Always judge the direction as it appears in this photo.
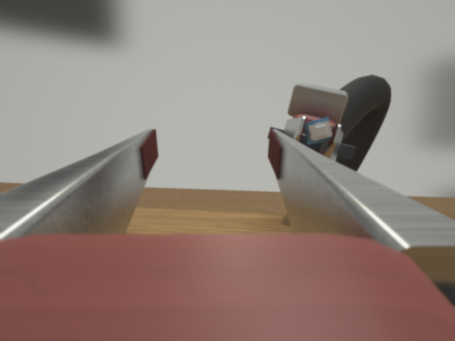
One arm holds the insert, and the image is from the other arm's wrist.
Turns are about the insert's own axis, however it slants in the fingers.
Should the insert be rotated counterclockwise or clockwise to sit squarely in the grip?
clockwise

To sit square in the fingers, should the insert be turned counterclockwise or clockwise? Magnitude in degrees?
clockwise, 27.9 degrees
